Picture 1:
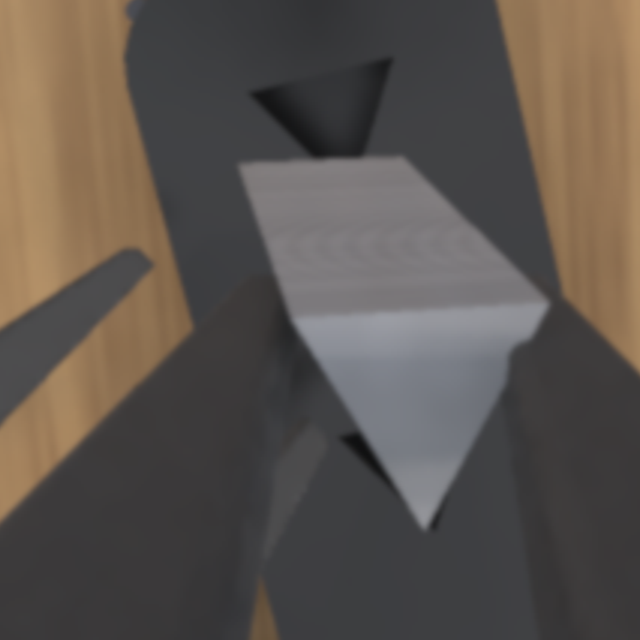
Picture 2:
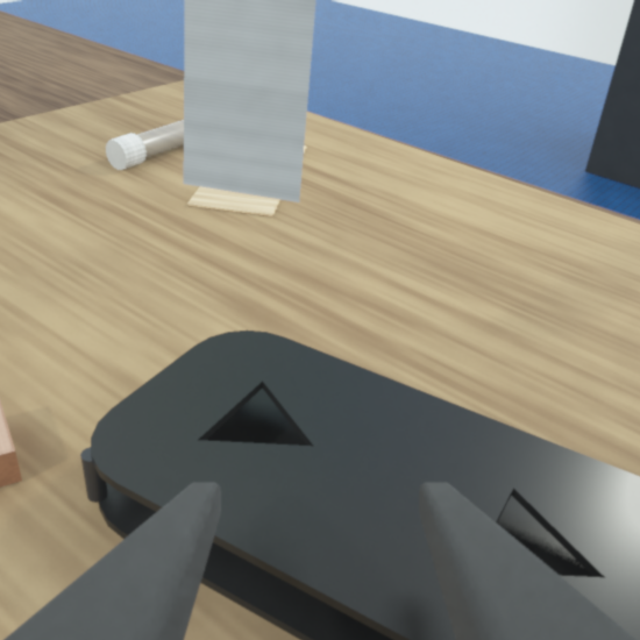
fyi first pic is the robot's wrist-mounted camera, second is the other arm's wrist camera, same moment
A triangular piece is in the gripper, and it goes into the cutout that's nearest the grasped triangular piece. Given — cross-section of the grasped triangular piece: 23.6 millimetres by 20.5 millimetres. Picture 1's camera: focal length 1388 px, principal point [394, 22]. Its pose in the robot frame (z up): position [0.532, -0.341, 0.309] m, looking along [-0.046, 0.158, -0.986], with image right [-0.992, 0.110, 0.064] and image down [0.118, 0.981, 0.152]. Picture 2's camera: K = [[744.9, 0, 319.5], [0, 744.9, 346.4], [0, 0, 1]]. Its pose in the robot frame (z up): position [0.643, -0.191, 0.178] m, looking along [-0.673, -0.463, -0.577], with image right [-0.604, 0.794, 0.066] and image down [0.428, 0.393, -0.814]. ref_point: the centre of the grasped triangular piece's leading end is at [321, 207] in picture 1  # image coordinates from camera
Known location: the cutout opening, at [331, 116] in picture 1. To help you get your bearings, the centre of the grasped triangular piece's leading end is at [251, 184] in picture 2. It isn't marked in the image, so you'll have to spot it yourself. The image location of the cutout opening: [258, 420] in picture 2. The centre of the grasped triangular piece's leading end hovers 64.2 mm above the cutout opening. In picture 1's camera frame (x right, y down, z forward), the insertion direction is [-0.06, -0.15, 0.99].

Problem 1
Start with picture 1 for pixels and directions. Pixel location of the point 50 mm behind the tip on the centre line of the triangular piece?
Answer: [378, 306]
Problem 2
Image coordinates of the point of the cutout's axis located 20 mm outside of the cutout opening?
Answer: [333, 141]
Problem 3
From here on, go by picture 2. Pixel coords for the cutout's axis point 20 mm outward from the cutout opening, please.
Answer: [259, 357]
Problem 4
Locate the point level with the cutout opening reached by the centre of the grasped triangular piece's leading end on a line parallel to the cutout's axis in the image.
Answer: [248, 423]
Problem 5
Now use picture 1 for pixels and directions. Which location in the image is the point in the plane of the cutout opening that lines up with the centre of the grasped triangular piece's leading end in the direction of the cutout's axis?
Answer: [317, 111]
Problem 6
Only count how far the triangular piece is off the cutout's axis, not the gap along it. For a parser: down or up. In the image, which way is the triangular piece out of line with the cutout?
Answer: up
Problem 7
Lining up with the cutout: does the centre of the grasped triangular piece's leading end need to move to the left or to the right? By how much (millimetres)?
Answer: right, 2.6 mm
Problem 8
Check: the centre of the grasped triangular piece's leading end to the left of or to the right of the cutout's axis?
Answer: left
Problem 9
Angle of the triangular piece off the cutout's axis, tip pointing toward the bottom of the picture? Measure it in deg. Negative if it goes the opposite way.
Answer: 4
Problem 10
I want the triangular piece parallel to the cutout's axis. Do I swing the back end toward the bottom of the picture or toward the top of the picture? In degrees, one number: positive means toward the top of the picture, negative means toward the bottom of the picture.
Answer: -4
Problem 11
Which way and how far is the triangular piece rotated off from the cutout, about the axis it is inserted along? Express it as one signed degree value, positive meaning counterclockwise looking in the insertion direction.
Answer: -13°
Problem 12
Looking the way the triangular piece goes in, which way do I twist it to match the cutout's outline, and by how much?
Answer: Counterclockwise, 13°
